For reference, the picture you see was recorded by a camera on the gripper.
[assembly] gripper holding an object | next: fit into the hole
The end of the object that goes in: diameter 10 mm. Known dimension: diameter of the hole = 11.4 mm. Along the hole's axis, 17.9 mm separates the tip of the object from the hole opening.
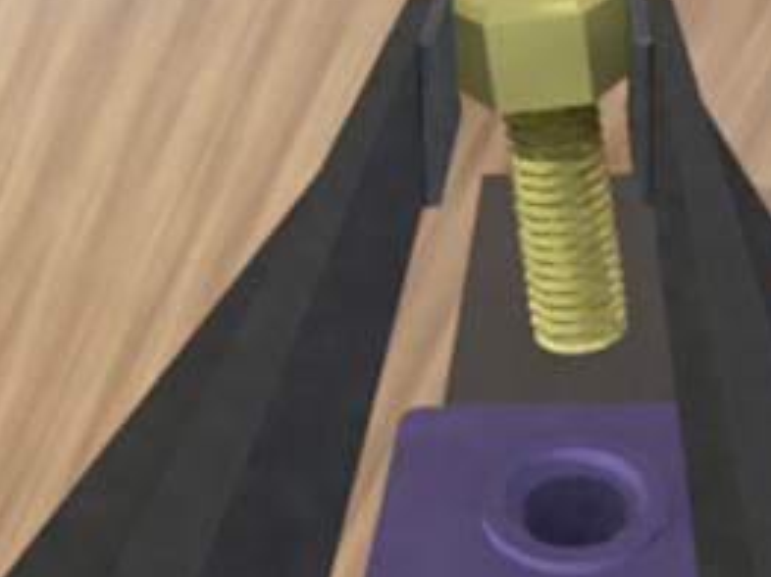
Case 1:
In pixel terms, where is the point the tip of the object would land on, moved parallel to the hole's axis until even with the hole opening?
(582, 476)
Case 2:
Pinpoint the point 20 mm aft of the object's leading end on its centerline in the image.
(556, 148)
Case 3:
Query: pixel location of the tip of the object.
(581, 327)
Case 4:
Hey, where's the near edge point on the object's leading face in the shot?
(581, 353)
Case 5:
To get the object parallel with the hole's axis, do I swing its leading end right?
no
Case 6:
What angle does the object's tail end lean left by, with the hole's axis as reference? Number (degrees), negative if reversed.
+7
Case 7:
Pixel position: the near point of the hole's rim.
(574, 533)
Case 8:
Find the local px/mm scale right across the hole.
9.5
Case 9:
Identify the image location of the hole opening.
(574, 495)
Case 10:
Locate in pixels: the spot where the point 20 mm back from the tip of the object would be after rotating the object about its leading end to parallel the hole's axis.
(579, 149)
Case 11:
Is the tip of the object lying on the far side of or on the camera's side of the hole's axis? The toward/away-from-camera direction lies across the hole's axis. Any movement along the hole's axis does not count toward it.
far side
